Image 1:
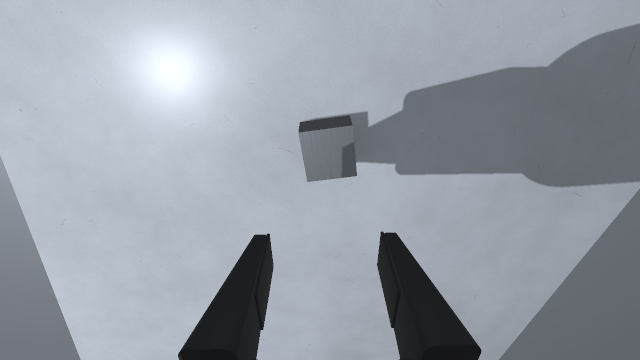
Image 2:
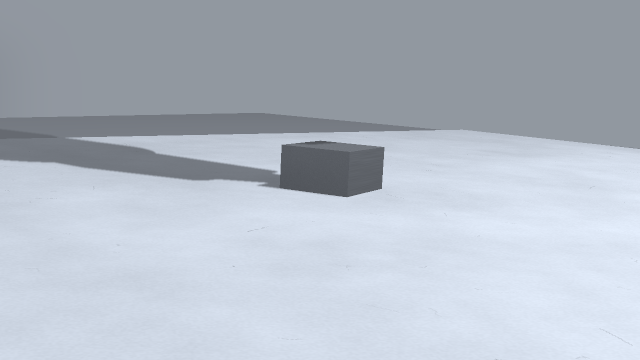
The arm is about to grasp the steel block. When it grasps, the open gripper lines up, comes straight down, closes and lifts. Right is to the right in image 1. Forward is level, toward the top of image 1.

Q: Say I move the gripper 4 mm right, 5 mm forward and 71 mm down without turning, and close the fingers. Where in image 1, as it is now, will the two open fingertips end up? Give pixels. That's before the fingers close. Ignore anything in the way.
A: [293, 160] and [366, 159]

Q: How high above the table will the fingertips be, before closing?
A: 10 mm

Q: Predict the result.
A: It's held firmly, and lifts cleanly.
